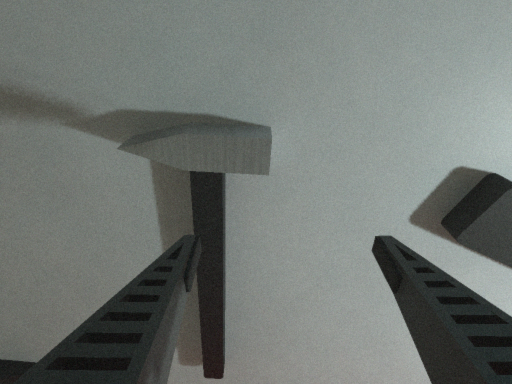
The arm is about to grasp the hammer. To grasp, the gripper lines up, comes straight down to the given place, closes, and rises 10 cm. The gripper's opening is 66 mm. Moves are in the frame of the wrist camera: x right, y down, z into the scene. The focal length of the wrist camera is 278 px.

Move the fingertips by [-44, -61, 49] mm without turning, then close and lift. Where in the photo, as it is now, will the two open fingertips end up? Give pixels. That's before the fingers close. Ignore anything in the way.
[140, 118] and [257, 117]

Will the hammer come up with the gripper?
No.

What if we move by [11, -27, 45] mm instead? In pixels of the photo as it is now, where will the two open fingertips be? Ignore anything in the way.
[237, 178] and [358, 178]

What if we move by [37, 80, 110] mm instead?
[276, 319] and [361, 319]

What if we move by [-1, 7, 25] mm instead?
[208, 247] and [348, 248]

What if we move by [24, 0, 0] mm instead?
[261, 242] and [434, 243]
